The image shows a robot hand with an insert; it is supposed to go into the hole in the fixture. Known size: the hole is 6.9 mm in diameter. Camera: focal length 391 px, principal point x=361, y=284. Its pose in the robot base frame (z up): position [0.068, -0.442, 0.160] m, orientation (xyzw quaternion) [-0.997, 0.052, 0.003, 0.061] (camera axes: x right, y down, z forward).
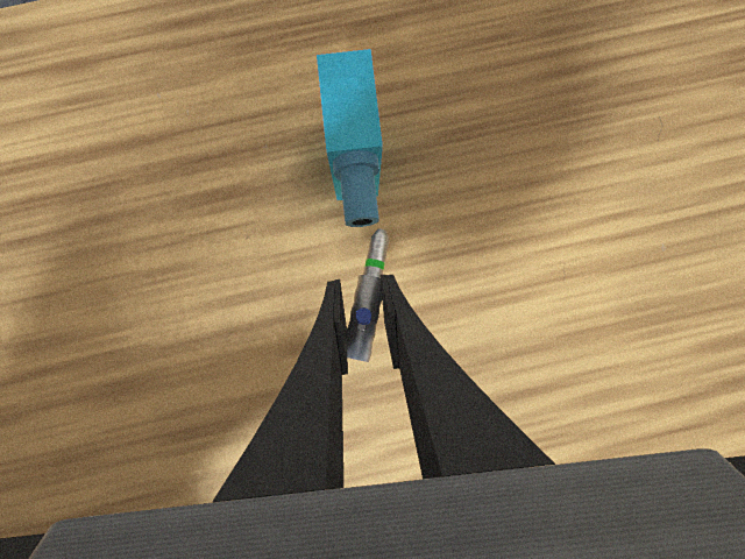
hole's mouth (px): x=362, y=222
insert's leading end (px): x=381, y=230
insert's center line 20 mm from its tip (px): x=369, y=291
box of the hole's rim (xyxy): [351, 219, 372, 225]
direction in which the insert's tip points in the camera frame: [0.20, -0.96, 0.19]
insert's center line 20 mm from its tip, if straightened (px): x=389, y=293
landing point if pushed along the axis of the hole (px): x=380, y=217
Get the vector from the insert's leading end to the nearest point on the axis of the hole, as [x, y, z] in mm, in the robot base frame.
[-5.8, 0.0, -2.9]
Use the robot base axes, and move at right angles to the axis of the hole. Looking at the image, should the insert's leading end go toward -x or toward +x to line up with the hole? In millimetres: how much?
5.8 mm -x
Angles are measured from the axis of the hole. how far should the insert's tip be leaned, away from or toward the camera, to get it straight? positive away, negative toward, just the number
-5.6°
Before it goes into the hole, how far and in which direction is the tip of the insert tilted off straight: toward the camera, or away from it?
5.6° away from the camera
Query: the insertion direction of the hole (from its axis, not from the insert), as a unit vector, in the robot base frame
[-0.01, 1.00, 0.00]
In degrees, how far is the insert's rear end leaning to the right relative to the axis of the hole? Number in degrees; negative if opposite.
-17.5
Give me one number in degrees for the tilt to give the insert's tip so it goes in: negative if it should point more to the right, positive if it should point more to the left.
+17.5°
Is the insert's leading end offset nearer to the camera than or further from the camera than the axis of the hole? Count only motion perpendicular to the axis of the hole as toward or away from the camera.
nearer
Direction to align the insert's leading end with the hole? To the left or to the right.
left
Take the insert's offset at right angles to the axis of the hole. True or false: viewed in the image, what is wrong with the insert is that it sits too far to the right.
True
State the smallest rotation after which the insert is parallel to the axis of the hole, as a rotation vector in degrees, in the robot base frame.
[5, 0, 18]
